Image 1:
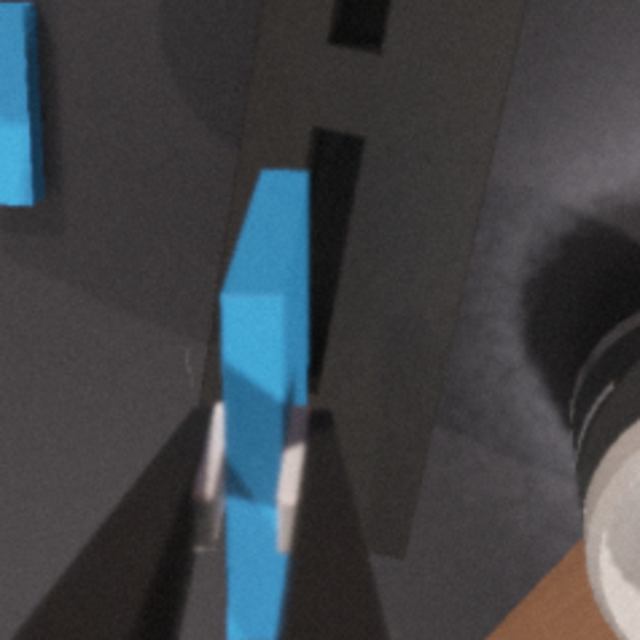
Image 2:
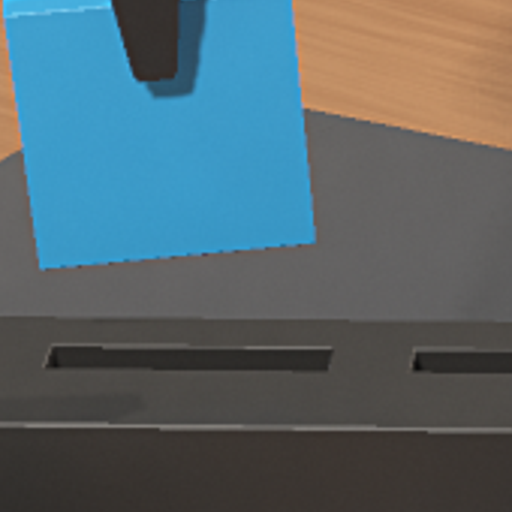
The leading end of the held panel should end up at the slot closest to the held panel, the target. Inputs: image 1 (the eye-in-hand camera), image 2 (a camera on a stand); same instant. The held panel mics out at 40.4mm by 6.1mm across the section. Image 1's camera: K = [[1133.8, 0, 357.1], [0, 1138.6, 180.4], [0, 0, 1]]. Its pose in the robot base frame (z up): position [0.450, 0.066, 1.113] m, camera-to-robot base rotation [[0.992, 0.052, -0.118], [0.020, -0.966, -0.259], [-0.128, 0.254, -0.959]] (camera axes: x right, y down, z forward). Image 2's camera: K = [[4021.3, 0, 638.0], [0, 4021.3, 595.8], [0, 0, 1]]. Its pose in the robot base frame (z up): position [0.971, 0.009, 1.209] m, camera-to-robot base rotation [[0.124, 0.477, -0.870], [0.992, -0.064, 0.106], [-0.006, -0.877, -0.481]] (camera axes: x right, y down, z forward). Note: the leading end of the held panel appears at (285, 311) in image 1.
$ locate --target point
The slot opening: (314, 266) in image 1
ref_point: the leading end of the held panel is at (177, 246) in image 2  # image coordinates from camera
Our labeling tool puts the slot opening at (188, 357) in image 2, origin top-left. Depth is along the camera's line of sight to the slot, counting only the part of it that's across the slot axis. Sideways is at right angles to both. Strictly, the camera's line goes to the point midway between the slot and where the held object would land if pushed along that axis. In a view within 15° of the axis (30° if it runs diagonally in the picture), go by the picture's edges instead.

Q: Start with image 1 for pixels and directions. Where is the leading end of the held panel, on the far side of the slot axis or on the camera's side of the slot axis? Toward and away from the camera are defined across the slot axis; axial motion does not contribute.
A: Far side
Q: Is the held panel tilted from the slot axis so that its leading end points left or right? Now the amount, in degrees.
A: 7° left
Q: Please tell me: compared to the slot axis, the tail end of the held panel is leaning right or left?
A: Right
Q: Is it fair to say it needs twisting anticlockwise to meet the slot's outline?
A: No
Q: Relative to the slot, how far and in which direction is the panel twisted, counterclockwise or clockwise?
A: It's twisted 9° counterclockwise.
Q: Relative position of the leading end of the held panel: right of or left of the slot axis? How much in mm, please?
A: 0.8 mm left
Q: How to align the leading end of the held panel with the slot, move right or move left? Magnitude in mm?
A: 0.8 mm right
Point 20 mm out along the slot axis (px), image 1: (289, 314)
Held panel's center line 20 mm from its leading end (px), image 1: (272, 379)
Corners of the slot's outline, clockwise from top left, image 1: (311, 127), (364, 138), (316, 396), (267, 385)
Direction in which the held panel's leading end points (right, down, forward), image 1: [0.02, -0.30, 0.95]
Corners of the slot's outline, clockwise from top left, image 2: (52, 344), (332, 347), (326, 370), (43, 367)
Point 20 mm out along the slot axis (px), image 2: (180, 234)
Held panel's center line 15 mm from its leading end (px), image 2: (166, 157)
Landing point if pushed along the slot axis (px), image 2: (184, 354)
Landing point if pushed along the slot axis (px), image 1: (307, 269)
